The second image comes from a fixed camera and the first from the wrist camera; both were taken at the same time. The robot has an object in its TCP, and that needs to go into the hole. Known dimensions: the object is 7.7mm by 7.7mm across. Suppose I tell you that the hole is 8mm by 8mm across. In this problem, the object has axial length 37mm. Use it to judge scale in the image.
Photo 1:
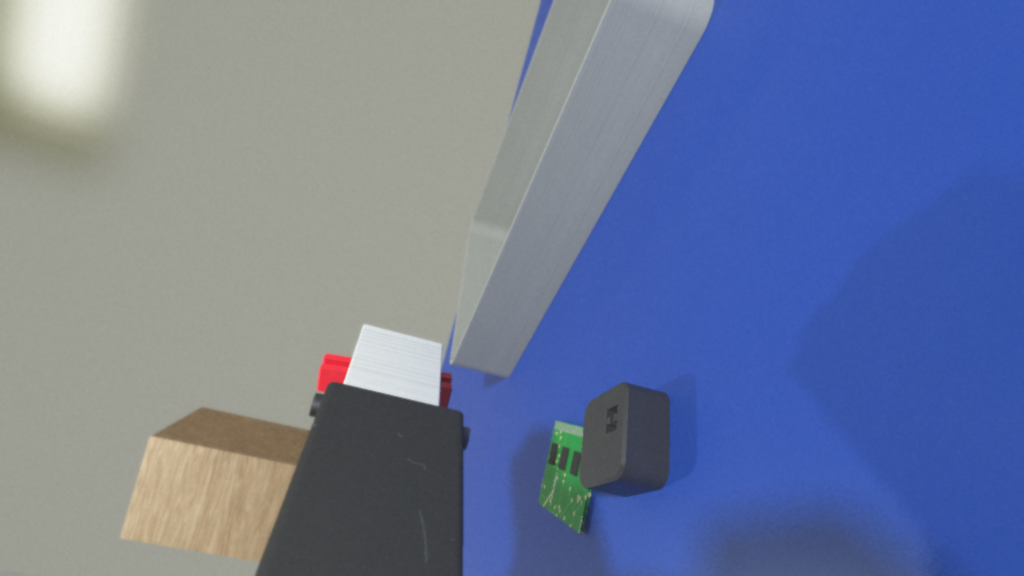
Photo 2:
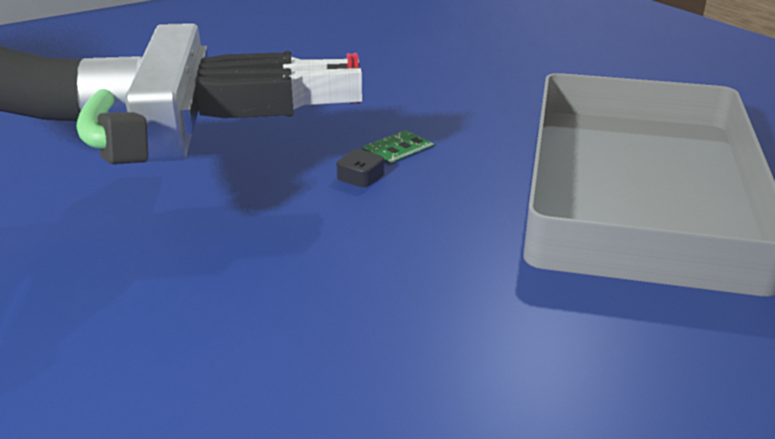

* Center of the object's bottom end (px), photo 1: (449, 391)
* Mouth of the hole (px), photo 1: (610, 418)
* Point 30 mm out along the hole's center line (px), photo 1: (521, 397)
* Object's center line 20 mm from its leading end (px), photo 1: (381, 381)
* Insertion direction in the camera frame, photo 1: [0.95, 0.26, 0.19]
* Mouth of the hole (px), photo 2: (360, 163)
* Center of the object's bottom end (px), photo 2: (355, 102)
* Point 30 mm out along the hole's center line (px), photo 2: (359, 129)
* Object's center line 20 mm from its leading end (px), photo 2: (353, 77)
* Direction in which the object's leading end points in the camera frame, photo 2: [0.03, 0.89, 0.46]
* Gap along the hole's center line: 52 mm
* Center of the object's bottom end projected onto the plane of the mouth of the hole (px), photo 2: (356, 162)
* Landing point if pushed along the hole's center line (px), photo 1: (609, 430)
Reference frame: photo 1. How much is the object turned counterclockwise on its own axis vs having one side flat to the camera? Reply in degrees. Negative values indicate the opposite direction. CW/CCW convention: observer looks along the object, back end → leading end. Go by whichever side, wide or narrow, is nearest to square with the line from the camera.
-35
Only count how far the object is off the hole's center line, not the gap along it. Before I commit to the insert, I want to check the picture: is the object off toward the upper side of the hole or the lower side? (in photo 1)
It's off toward the lower side in the picture.
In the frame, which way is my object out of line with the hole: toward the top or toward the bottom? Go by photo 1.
bottom
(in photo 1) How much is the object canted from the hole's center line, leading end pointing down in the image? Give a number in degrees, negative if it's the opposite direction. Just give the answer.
-5
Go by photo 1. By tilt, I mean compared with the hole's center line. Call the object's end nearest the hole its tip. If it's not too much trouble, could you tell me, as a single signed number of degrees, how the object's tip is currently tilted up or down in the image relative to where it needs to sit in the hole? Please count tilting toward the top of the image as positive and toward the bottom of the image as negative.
+5°
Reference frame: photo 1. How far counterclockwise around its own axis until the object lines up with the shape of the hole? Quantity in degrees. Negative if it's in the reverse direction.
-38
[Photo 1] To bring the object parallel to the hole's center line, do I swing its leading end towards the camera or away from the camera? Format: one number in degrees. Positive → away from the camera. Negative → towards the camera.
1
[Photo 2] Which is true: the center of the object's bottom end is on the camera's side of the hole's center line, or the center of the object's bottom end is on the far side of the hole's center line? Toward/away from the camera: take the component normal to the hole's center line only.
Far side
